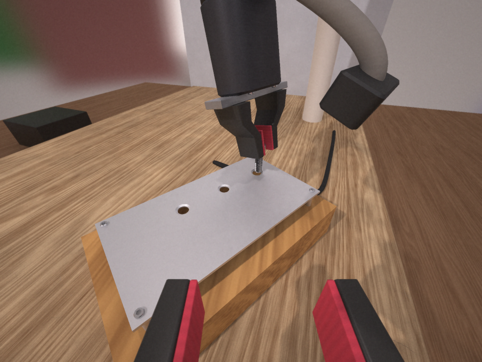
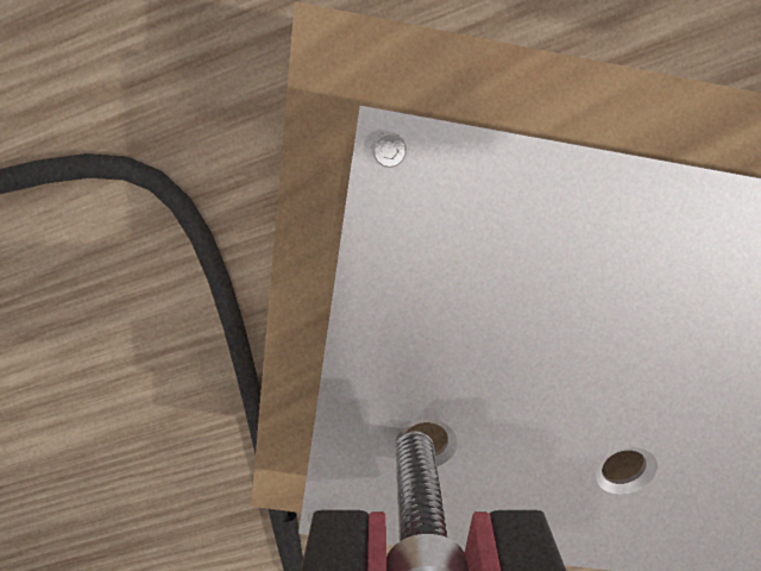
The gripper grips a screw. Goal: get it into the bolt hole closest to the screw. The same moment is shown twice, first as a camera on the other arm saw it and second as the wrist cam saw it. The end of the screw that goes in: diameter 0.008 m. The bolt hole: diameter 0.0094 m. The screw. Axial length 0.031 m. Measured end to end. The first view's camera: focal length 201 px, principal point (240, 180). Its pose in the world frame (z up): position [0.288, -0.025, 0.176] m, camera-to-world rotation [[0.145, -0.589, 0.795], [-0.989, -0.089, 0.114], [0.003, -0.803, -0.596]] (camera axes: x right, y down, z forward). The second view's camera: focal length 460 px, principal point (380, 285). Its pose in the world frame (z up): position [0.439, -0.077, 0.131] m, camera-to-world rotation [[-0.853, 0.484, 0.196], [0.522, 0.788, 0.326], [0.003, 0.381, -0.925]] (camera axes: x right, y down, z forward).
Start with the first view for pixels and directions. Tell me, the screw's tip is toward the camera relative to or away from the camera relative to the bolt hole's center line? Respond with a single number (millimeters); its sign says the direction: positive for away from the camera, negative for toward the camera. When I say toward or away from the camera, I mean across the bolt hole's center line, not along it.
2

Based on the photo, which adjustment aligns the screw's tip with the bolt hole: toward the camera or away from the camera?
toward

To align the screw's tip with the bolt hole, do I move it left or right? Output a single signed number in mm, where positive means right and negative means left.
-1

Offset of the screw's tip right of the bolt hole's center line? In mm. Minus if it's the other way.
1

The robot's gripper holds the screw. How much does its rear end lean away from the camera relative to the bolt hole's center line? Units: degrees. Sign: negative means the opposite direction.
0.0
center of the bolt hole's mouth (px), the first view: (256, 172)
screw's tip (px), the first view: (258, 170)
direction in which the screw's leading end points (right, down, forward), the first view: [-0.01, 0.80, 0.60]
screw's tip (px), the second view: (414, 445)
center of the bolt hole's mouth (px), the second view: (426, 444)
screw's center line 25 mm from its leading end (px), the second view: (425, 559)
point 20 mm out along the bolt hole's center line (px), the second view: (437, 529)
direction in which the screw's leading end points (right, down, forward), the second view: [0.00, -0.38, 0.93]
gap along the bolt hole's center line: 0 mm
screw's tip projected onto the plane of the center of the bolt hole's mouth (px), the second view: (414, 445)
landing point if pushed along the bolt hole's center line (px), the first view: (258, 171)

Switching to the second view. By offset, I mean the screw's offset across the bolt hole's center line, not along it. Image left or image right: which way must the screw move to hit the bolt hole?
Image right

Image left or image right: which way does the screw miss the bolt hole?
Image left

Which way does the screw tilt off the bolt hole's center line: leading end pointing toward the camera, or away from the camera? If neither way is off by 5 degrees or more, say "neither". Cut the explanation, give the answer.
neither
